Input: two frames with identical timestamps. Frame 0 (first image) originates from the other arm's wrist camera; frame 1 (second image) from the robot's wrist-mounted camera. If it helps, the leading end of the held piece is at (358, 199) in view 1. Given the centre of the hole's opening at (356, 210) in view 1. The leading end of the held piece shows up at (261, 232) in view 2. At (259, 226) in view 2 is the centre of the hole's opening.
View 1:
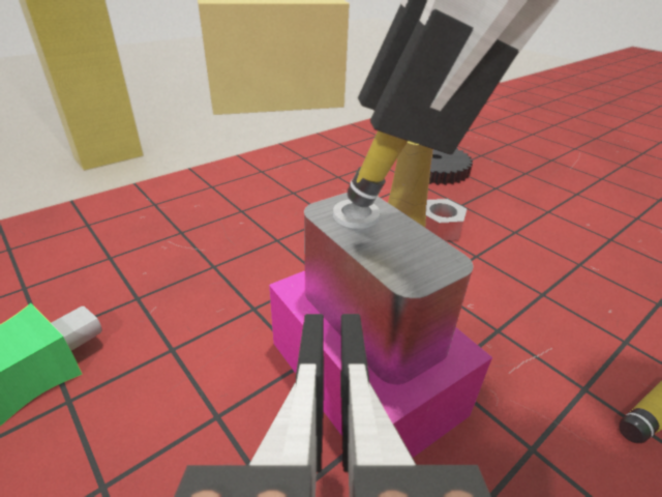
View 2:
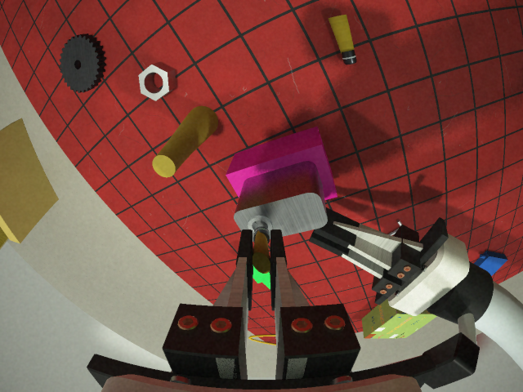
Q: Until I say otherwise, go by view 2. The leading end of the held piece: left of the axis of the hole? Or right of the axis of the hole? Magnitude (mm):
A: 1.6 mm right

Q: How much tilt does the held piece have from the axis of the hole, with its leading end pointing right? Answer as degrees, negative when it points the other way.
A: -4

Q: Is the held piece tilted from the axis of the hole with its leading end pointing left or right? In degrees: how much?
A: 4° left

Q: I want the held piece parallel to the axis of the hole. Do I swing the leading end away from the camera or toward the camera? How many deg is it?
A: 21° toward
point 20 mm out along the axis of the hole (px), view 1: (361, 153)
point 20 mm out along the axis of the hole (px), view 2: (255, 250)
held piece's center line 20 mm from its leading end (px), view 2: (261, 248)
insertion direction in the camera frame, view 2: [0.11, -0.60, 0.79]
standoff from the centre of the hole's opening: 5.0 mm
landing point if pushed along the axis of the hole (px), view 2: (262, 226)
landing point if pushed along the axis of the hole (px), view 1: (357, 213)
